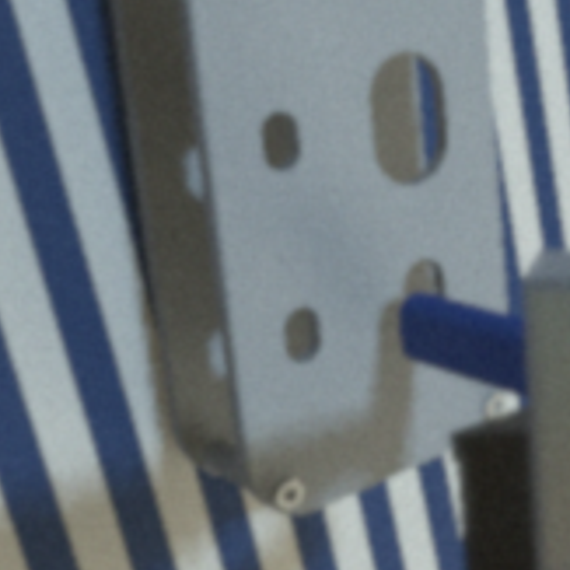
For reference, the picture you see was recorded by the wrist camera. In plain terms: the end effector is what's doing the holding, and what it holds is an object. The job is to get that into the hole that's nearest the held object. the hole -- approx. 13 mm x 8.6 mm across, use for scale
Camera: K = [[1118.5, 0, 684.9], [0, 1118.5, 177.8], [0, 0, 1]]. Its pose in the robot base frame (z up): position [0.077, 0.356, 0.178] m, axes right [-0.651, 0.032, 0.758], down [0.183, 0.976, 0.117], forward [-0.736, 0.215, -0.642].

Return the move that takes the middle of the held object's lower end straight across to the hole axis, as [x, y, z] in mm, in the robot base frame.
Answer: [-5.5, -2.6, 0.0]

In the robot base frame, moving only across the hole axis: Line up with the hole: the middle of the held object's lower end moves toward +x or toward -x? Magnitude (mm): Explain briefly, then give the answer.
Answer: Move toward the bottom of the picture ≈ -5.0 mm, along [0.50, 0.87, 0.00]
Move further from the camera ≈ 3.4 mm, along [-0.87, 0.50, 0.00]
x: -5.0 × 0.5 + 3.4 × -0.87 = -5.5 mm
Answer: -x, 5.5 mm

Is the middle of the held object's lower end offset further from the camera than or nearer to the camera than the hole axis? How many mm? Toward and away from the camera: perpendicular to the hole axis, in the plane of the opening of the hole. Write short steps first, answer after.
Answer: Tip at (416, 325), hole at (425, 296)
Gap along the axis ≈ 4.6 mm
Pushed straight in, it lands at (399, 320)
Its miss has a component of 16.2 px nearer to the camera
Scale that way ≈ 4.76 px/mm
Offset = 16.2 / 4.76 = 3.4 mm
Answer: nearer, 3.4 mm

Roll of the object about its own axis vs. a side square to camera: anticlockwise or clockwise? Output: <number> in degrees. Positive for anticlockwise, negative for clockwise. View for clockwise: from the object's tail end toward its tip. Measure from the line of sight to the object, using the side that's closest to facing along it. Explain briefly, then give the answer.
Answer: Across its tip, its midline runs from (413, 294) to (419, 356)
Square to the camera, that would run from (426, 294) to (405, 356)
So it's rolled about 29° anticlockwise
Answer: +29

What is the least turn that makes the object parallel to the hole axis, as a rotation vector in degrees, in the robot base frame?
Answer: [-2, 0, 0]

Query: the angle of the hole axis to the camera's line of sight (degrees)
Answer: 39°

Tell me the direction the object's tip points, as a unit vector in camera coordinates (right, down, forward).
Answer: [-0.75, -0.09, 0.65]

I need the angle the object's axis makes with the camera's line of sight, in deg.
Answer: 38°

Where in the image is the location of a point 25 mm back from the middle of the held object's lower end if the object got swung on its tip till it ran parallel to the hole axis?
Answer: (517, 359)

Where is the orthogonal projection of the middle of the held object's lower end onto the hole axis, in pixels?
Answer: (442, 301)
